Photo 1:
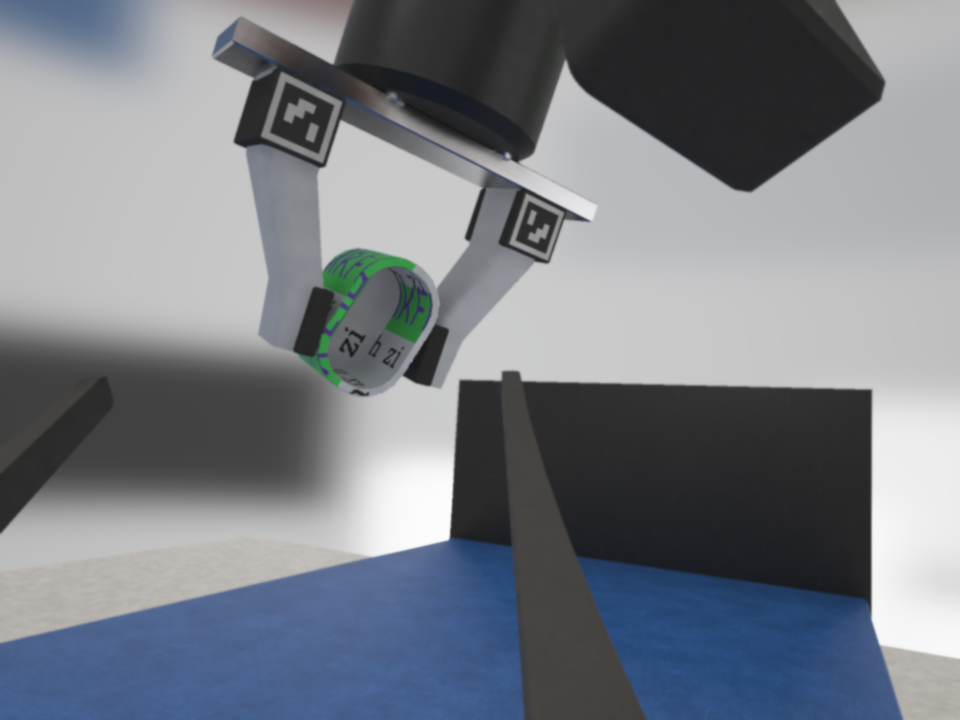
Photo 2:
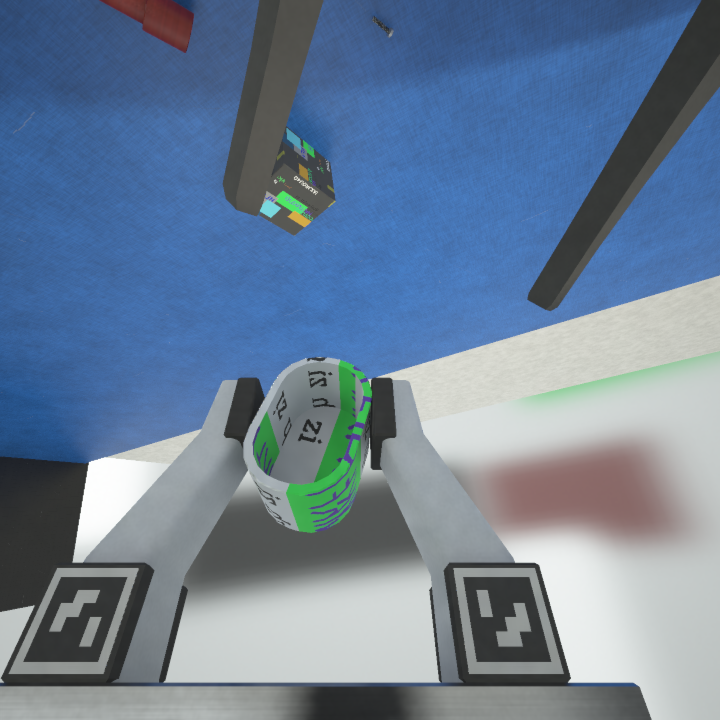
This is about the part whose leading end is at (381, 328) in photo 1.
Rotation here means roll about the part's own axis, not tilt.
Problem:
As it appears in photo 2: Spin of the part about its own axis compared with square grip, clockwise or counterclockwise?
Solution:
clockwise
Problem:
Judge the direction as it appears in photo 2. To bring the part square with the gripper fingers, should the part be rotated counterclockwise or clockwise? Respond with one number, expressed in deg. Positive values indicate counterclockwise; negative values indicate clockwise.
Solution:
16
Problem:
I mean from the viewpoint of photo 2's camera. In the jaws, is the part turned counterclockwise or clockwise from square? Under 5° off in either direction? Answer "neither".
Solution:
clockwise
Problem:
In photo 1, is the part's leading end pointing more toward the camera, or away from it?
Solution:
toward
